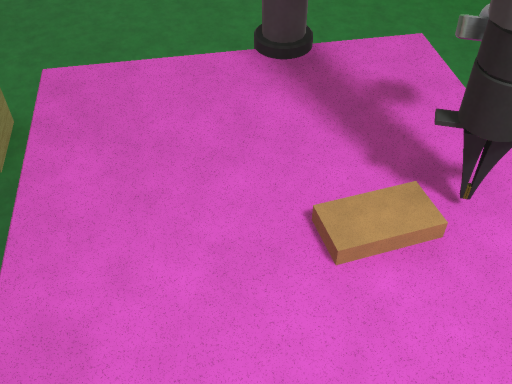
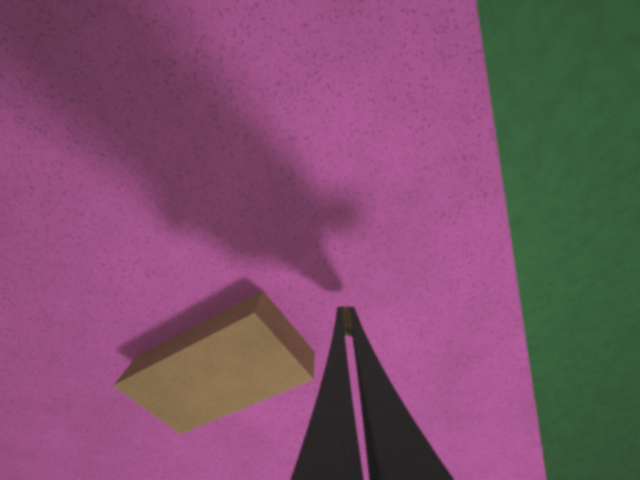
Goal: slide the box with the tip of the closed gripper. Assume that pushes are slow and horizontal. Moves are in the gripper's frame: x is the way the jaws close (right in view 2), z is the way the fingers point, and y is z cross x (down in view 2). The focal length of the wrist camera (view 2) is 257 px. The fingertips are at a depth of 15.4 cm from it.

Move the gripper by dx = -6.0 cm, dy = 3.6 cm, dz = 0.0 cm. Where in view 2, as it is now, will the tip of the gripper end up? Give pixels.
(252, 353)

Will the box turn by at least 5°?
No.
